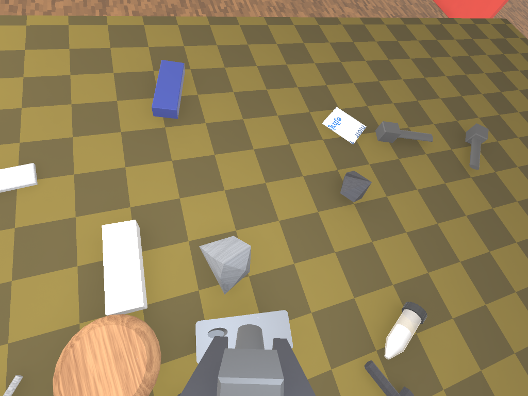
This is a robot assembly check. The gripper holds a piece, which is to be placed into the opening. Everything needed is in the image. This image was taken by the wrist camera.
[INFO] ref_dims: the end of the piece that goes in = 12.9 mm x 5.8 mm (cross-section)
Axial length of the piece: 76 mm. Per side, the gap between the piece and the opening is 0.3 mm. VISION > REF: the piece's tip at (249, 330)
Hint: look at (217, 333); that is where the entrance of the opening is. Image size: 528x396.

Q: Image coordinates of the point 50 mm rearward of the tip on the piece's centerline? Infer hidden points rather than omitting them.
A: (249, 372)
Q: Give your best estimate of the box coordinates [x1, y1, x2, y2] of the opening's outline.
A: [207, 327, 227, 338]
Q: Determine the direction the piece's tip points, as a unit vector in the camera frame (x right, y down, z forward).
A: [-0.04, 0.16, 0.99]
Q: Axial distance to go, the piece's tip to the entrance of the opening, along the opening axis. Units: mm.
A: Hard to tell from nearly end-on: probably 41 to 63 mm. A side view would settle it.
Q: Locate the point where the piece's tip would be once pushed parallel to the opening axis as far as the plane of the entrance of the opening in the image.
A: (239, 333)
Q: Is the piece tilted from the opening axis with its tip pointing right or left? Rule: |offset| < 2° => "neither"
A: Right
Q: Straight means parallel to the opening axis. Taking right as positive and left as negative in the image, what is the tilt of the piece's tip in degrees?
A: 8°
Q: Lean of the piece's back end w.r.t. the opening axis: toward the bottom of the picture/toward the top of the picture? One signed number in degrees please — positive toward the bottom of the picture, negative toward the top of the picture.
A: 18
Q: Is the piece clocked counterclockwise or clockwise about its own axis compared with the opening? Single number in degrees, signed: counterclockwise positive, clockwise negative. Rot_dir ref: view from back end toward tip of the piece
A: -8
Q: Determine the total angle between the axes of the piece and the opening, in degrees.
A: 20°
